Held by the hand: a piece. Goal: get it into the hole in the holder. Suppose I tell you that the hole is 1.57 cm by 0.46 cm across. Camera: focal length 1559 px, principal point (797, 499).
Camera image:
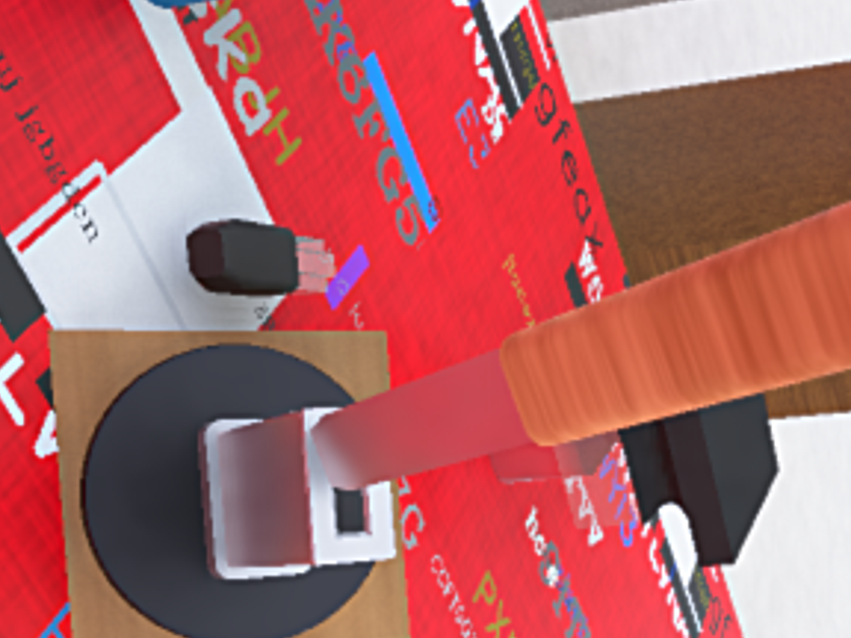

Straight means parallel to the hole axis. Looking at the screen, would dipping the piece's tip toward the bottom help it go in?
No
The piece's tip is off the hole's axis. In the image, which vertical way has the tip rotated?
Down
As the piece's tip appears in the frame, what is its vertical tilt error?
Tip tilted down
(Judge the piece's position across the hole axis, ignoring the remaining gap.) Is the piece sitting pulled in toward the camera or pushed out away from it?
Pulled in toward the camera, 3.8 mm.
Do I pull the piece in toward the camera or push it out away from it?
Push it out away from the camera, 3.8 mm.
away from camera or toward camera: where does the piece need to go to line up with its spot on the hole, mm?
away from camera, 3.8 mm
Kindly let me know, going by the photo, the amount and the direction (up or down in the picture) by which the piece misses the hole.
Up, 4.9 mm
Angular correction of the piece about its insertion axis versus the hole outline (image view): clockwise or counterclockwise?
clockwise
